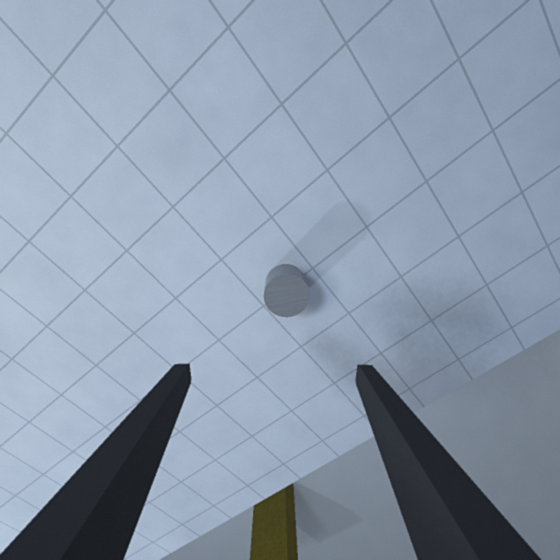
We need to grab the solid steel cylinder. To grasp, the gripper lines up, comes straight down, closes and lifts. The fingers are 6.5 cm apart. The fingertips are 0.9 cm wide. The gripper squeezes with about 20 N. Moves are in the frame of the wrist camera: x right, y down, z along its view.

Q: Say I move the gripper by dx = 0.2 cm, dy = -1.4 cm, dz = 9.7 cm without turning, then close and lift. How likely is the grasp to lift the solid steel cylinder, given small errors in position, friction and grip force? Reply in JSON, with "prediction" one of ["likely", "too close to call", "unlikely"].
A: {"prediction": "too close to call"}
